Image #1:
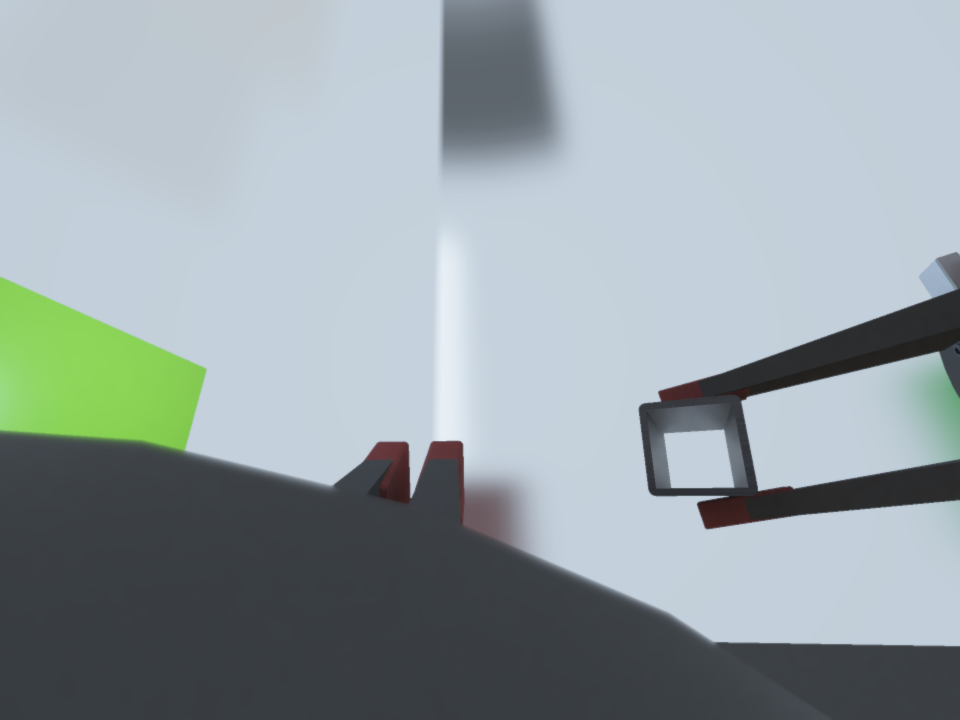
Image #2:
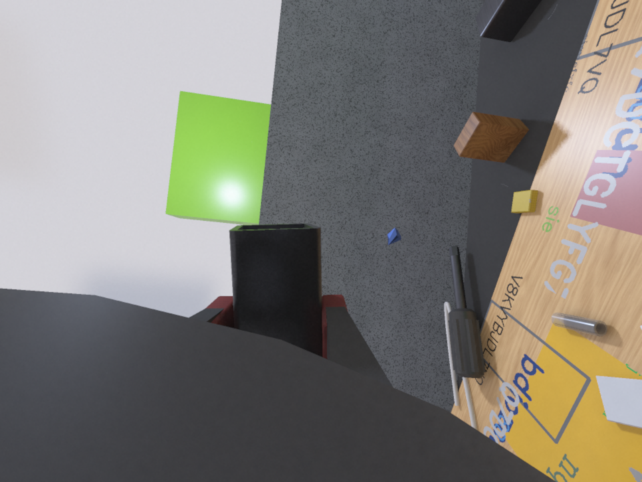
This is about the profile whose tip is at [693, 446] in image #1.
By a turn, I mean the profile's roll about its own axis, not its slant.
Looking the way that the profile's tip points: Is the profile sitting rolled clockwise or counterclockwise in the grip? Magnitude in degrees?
Counterclockwise, 10°
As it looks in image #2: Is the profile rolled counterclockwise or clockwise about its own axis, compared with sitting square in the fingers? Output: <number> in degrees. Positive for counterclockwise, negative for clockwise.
10
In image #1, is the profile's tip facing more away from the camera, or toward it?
Toward
